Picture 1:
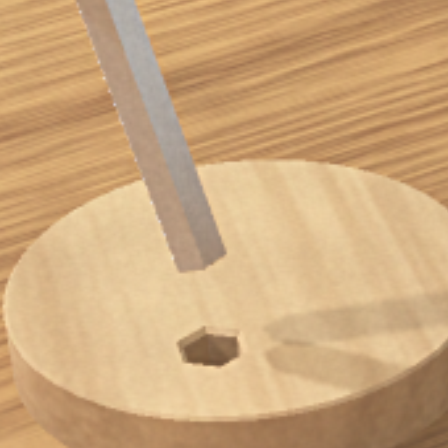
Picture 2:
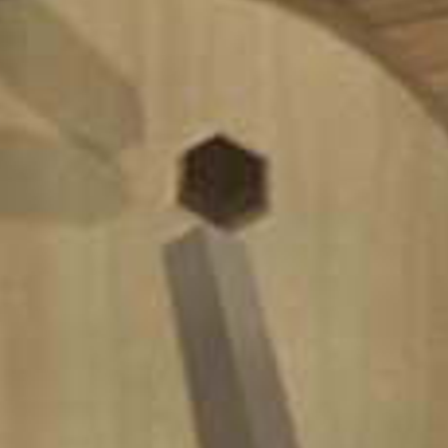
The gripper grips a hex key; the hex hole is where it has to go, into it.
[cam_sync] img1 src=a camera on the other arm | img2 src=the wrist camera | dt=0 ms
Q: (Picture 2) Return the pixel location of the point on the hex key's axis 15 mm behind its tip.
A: (224, 358)

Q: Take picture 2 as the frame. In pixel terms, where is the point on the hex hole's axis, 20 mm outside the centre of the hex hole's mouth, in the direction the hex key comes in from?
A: (193, 259)

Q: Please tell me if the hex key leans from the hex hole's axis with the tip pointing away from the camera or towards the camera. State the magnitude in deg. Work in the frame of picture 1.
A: 9° towards

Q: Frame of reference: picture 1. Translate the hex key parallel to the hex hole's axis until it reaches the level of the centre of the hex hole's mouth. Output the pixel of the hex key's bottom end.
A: (209, 334)

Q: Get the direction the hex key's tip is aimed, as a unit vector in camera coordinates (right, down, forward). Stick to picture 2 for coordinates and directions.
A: [-0.15, -0.40, 0.90]

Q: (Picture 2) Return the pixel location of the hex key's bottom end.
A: (203, 262)

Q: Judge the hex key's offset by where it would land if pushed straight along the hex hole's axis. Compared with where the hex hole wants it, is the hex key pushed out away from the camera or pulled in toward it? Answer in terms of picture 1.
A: Pushed out

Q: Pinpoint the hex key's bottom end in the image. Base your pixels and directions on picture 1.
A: (201, 260)

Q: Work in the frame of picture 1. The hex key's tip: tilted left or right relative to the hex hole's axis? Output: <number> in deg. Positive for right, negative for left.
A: 14

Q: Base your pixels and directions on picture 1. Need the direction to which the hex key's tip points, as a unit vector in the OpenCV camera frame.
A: [0.32, 0.86, 0.41]

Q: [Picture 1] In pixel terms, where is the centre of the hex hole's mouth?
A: (212, 346)

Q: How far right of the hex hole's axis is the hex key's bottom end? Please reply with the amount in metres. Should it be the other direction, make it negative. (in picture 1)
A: -0.0004

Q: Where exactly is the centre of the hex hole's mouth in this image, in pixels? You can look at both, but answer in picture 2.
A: (217, 183)

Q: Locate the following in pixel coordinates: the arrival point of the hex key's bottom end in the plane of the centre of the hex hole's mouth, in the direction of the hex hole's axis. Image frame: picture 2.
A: (217, 216)

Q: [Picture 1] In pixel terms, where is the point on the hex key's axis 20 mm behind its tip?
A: (153, 131)

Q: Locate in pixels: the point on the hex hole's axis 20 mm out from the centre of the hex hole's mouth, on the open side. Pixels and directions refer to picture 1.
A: (200, 223)

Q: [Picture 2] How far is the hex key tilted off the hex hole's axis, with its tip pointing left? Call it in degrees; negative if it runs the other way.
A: 15

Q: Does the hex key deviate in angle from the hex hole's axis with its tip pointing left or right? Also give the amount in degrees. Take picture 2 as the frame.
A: 15° left

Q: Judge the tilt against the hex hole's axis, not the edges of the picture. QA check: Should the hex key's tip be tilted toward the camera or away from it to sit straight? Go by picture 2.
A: The tip should be tilted 7° away from the camera.

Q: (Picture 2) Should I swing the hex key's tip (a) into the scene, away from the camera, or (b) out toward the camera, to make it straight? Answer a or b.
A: a
